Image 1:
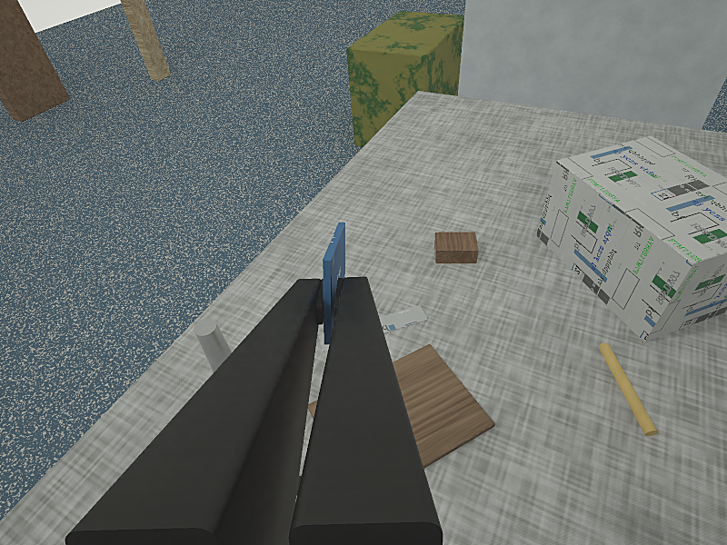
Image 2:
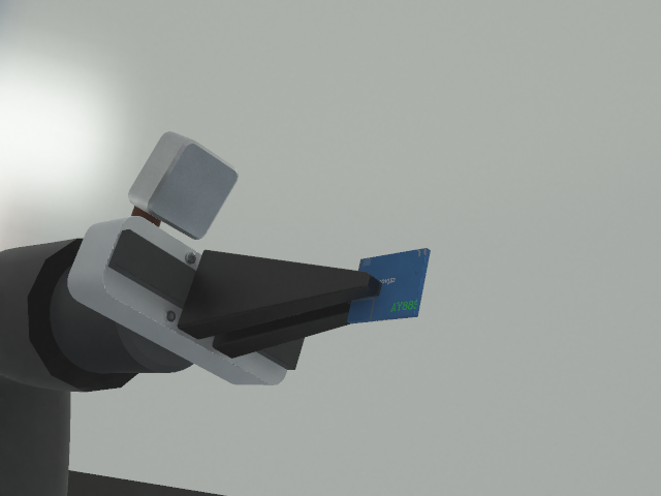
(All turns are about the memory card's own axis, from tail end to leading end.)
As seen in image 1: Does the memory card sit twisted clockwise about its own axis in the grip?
yes
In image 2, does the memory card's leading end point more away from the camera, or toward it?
toward
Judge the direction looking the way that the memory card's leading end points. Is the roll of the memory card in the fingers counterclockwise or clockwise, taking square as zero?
clockwise
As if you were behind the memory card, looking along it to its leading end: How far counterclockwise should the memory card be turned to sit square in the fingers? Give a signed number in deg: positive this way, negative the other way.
4
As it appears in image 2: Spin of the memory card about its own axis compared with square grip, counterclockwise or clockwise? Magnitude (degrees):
counterclockwise, 4°
